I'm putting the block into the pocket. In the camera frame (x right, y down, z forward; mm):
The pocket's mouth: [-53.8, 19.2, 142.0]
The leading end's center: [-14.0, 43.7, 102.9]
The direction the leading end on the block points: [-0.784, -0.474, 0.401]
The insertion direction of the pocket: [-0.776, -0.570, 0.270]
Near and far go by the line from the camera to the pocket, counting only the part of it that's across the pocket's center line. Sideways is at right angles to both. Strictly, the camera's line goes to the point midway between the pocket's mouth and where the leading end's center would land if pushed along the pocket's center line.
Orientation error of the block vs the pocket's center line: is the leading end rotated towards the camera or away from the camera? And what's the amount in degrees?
away, 9°
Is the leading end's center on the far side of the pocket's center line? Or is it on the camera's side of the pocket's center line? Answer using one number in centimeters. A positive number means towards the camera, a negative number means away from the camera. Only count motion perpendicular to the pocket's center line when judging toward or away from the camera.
2.48
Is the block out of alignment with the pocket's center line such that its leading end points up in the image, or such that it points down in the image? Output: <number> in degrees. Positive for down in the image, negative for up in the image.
1
